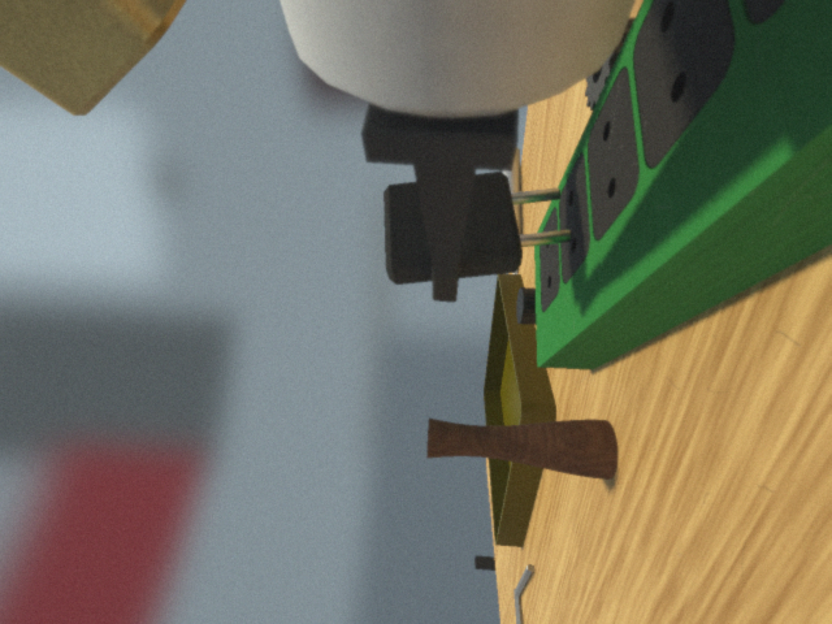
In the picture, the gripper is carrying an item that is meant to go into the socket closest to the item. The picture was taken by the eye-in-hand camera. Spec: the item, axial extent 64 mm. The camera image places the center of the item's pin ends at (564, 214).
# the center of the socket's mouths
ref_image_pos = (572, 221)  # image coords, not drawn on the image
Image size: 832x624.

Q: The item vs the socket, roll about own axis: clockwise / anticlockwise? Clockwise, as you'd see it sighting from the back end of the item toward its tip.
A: anticlockwise

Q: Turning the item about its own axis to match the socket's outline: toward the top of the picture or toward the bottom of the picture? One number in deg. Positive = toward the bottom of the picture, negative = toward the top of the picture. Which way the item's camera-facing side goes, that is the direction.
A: 8.8

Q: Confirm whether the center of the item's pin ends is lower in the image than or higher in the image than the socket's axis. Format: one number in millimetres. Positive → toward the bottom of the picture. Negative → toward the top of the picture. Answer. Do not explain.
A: -2.4

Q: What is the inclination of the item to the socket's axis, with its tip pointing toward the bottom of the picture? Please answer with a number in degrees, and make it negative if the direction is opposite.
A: -8.1

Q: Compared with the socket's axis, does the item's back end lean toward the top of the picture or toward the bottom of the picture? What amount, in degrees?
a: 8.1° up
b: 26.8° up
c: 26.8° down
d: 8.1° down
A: d

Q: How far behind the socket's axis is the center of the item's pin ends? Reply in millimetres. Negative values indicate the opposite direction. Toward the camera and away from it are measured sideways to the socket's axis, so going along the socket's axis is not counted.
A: -1.5

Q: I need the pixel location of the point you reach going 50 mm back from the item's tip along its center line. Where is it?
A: (424, 229)

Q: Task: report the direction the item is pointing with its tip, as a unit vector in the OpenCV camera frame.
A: [0.99, -0.10, -0.07]

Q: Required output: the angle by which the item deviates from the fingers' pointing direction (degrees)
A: 93.9°

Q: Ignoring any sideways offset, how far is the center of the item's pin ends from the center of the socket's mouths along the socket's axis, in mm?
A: 3.4 mm

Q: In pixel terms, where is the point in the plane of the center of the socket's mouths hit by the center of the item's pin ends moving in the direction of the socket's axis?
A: (574, 214)

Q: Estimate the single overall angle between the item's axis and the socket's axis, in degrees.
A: 8.2°
